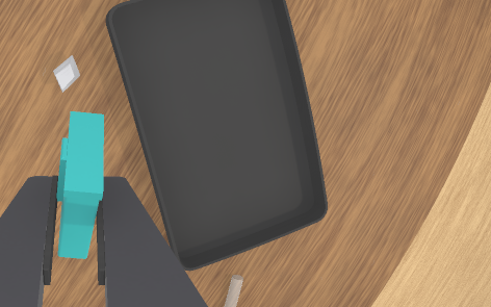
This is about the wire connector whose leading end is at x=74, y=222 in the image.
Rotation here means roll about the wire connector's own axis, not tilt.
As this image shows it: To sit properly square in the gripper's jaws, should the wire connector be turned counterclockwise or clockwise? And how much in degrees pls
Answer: 2° counterclockwise

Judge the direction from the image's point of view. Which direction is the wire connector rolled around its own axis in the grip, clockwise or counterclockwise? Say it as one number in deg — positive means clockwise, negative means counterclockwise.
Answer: 2

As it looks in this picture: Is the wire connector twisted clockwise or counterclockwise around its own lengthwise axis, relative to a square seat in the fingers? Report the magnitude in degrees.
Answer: 2° clockwise
